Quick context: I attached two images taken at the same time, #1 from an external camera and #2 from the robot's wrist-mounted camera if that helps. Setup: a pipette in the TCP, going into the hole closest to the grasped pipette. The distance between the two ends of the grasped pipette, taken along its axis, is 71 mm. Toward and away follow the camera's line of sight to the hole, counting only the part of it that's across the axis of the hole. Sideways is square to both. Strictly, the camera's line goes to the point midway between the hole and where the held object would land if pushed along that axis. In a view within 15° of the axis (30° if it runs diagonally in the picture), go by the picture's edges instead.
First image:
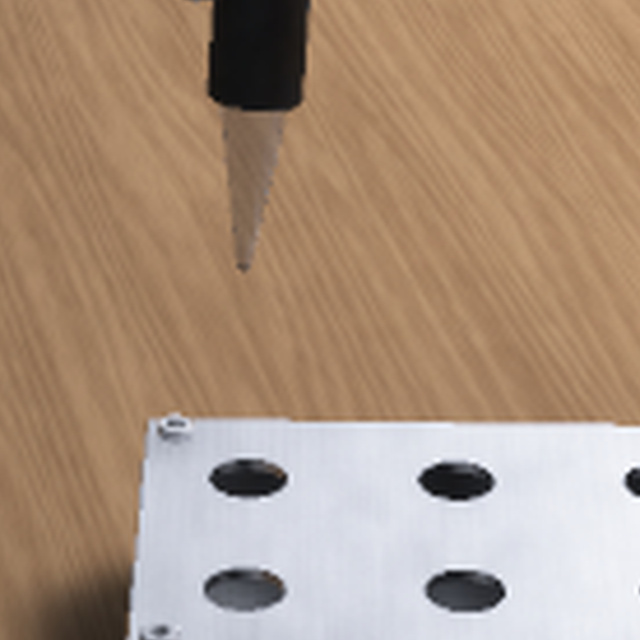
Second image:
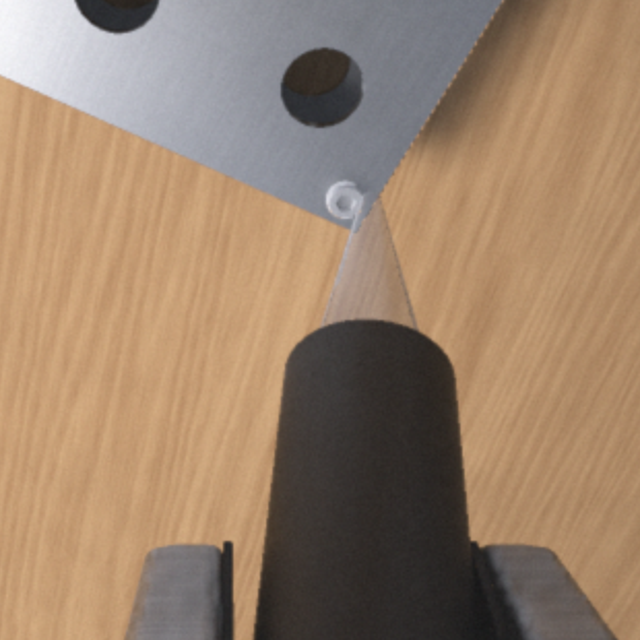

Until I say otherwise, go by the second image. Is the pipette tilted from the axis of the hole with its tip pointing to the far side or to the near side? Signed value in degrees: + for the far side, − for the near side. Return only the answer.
-6.4

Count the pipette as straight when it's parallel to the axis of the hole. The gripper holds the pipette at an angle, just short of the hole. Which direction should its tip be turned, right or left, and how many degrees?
Left, 11.1 degrees

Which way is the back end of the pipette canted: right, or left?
It's canted left.

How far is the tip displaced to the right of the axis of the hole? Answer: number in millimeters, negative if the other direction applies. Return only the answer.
+1.7

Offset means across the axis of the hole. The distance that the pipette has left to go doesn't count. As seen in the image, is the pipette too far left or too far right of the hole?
Too far right
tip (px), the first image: x=243, y=268
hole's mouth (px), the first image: x=248, y=478
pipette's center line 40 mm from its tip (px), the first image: x=259, y=36
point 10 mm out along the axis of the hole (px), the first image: x=249, y=428
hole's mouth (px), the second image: x=322, y=88
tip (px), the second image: x=371, y=198
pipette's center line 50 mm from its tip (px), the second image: x=365, y=579
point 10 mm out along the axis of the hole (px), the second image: x=328, y=110
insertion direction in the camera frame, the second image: [0.00, -0.46, 0.89]
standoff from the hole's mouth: 41.9 mm
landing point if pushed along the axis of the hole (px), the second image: x=332, y=86
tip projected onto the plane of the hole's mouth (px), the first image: x=241, y=481
